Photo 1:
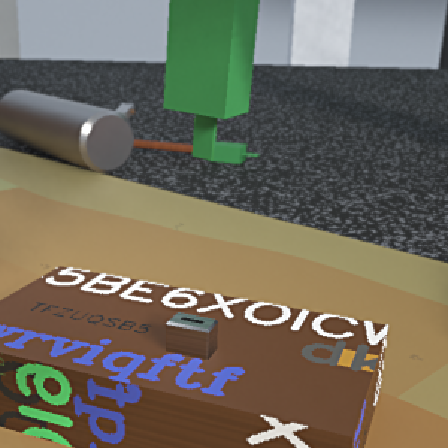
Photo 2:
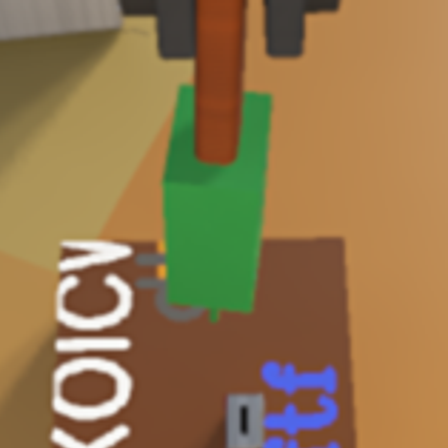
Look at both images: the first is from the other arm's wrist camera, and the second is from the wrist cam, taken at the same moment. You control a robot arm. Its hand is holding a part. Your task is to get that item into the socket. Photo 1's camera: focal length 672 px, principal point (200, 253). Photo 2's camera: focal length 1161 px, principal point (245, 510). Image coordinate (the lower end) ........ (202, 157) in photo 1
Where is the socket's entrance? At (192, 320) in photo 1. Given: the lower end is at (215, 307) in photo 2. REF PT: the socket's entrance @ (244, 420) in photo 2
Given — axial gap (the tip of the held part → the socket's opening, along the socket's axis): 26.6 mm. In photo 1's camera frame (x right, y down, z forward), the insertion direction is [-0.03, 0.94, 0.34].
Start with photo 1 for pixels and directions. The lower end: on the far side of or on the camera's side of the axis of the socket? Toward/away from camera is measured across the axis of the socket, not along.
far side
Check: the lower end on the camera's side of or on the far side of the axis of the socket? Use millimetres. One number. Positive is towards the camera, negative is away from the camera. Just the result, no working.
-2.6
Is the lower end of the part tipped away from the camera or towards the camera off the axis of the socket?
away
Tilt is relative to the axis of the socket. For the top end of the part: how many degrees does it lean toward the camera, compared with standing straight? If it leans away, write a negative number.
+4°
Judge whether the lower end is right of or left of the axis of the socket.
right
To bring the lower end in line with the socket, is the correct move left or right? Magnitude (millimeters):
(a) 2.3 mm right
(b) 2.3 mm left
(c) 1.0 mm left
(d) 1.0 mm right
c
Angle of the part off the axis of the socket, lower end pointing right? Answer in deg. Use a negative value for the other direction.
-3
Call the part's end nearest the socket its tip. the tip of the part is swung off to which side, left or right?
left
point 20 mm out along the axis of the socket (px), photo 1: (195, 203)
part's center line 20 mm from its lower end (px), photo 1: (213, 22)
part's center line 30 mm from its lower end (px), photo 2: (219, 82)
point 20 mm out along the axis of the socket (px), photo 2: (243, 339)
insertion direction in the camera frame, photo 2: [0.00, 0.35, 0.94]
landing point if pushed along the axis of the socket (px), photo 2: (221, 420)
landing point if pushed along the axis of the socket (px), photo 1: (198, 313)
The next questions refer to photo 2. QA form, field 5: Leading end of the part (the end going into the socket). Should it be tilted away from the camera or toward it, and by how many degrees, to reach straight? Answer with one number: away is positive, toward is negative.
4°
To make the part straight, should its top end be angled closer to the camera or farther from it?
It should be angled closer to the camera.
